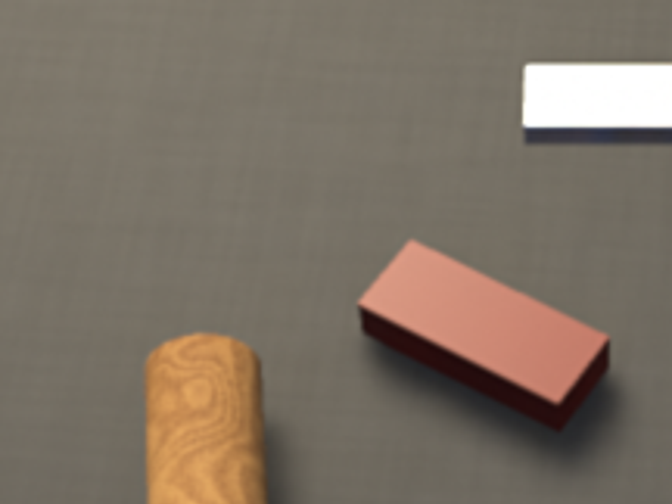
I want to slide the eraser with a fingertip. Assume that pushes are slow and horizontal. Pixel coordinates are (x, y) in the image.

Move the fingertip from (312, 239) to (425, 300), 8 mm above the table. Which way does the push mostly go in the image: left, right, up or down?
right

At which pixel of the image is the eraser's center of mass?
(484, 335)

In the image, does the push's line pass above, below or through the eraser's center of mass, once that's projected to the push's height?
Through it

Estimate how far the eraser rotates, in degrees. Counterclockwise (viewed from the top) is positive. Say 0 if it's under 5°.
0
